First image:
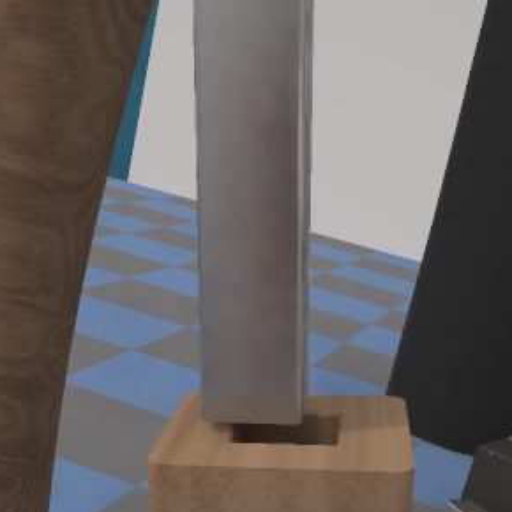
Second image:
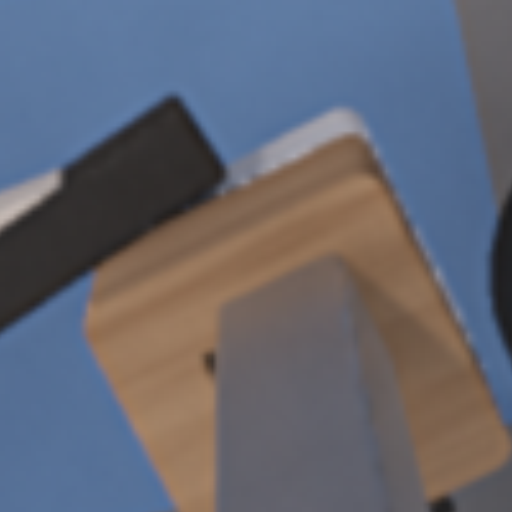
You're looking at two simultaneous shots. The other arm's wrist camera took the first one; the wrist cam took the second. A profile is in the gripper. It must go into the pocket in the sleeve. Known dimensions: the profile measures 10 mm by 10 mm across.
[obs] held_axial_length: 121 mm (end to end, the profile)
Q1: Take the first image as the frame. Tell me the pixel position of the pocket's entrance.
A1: (286,426)

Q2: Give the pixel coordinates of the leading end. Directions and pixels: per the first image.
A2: (256,408)

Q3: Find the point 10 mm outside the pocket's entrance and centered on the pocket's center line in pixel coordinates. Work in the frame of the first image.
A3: (287,328)

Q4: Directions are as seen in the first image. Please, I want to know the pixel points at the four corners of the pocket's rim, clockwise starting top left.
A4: (241,410), (339,413), (337,444), (229,441)

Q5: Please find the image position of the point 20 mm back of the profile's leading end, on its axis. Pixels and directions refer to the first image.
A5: (255,209)

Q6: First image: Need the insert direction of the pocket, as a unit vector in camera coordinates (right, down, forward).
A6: [0.01, 0.95, 0.33]

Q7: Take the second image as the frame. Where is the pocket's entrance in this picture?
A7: (298,388)

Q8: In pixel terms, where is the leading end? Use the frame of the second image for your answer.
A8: (305,339)

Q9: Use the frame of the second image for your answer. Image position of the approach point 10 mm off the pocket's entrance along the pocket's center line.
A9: (302,421)

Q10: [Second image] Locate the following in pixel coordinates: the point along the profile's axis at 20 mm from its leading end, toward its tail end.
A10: (313,404)

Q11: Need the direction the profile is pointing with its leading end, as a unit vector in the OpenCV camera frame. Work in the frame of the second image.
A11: [-0.01, -0.26, 0.96]

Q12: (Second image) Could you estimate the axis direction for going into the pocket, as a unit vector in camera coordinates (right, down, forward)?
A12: [-0.01, -0.26, 0.96]

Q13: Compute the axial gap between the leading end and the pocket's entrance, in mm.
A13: 1.2

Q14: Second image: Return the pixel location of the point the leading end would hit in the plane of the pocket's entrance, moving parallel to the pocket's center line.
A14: (304,335)

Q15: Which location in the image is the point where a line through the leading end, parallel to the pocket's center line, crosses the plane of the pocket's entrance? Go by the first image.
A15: (256,419)

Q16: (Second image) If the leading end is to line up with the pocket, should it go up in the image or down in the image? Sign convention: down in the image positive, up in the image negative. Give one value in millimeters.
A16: 4.0

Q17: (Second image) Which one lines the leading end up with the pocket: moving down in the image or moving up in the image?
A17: down

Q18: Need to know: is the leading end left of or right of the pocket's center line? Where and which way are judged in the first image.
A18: left

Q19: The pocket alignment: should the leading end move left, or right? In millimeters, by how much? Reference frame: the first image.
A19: 3.1 mm right
